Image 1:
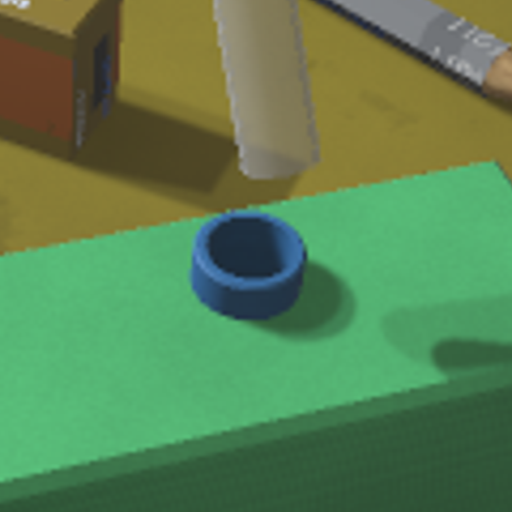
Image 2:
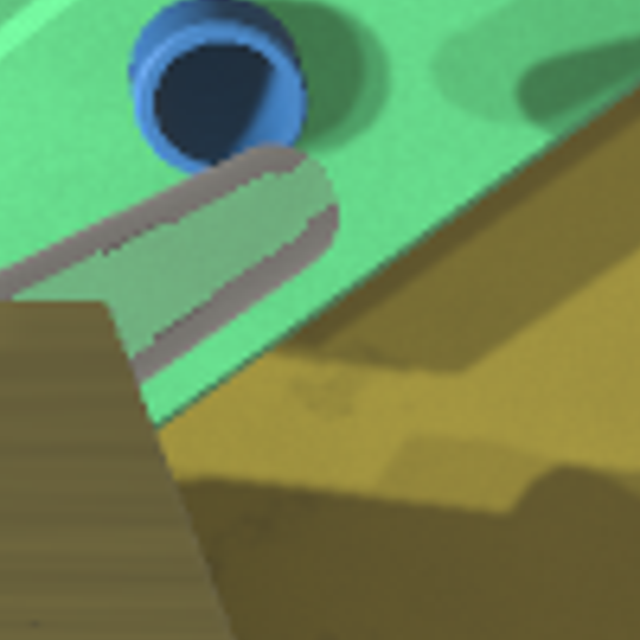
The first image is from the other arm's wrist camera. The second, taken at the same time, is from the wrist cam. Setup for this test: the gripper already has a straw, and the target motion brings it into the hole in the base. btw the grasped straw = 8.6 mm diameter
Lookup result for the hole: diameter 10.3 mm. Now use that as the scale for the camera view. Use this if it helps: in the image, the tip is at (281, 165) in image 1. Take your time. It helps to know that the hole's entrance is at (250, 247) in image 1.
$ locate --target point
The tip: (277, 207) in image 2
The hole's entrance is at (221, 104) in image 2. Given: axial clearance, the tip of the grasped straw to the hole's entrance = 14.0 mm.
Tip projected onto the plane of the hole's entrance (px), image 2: (253, 111)
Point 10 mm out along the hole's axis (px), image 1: (259, 183)
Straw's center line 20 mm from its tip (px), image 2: (195, 256)
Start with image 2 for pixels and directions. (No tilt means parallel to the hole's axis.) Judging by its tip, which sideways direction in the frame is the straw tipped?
Right
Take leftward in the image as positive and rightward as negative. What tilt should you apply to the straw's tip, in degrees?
16.9°
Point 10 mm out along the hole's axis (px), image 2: (237, 170)
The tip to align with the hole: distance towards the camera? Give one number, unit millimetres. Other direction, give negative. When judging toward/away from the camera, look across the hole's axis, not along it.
1
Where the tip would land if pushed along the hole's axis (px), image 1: (268, 256)
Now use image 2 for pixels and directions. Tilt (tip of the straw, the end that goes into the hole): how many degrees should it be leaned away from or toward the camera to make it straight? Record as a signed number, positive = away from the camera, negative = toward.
-24.5°
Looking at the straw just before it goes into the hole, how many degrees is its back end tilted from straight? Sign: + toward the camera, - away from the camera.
+24.5°
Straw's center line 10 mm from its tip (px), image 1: (267, 76)
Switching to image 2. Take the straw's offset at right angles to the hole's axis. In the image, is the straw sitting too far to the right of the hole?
Yes
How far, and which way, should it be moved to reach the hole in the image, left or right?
2 mm left
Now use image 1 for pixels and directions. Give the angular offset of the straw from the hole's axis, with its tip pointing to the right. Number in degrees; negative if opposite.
16.8
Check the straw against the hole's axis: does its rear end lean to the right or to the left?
Left
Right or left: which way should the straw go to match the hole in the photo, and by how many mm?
Left, 2 mm
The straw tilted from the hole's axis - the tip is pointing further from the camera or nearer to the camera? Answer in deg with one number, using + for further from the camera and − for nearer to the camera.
-24.6
